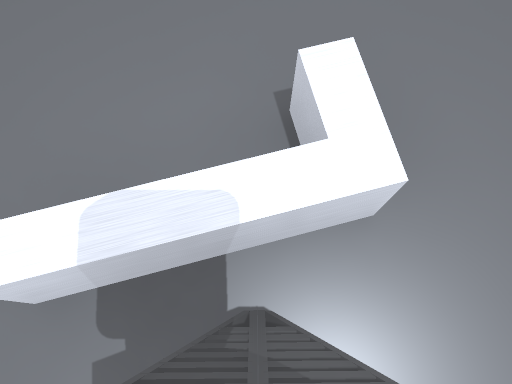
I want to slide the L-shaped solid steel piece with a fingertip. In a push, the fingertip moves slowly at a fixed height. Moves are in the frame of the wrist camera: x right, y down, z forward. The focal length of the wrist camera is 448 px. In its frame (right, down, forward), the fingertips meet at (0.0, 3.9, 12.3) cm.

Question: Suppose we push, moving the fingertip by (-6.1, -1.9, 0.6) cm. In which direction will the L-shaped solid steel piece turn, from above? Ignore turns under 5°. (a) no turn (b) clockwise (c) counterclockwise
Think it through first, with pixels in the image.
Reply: The push goes from (257, 335) to (45, 263).
In the image, it goes mostly left.
The center of mass is at (224, 199). Projected to the push's height, it's at (226, 208).
The push's line passes below the center of mass.
Pushing left, below the center of mass, turns it clockwise.
Answer: b

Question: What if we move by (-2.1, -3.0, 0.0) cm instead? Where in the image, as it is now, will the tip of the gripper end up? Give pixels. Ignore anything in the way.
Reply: (179, 226)

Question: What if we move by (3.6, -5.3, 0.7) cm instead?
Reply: (380, 144)

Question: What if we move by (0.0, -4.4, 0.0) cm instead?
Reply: (257, 175)
